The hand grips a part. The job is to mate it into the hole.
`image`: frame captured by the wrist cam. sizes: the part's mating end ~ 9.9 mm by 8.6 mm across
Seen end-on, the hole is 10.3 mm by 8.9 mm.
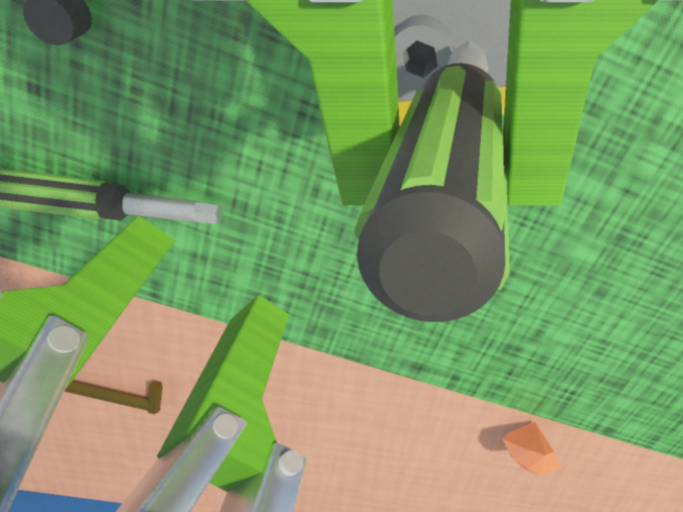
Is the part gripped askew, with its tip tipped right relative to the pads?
Yes

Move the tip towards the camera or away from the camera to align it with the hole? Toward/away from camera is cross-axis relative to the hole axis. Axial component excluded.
Away

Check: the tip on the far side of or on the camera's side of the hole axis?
Camera's side

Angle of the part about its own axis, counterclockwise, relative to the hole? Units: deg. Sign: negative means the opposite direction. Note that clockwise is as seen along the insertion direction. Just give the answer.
-8

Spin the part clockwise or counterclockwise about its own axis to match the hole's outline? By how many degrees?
Counterclockwise, 8°

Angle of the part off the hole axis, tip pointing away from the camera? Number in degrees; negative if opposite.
+5

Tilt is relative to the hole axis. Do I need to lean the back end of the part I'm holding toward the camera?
No.

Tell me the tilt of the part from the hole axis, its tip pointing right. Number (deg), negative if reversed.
+3

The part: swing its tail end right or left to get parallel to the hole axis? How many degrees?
Right, 3°

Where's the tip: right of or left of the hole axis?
Right

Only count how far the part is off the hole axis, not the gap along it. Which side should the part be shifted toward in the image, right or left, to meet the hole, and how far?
Left, 13.1 mm
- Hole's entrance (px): (420, 59)
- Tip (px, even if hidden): (469, 59)
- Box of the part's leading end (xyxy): [455, 43, 483, 75]
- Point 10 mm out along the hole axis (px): (418, 70)
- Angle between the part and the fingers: 84°
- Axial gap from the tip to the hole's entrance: 6.7 mm
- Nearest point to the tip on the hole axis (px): (418, 66)
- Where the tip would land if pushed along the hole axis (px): (469, 52)
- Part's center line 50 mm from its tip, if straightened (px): (471, 136)
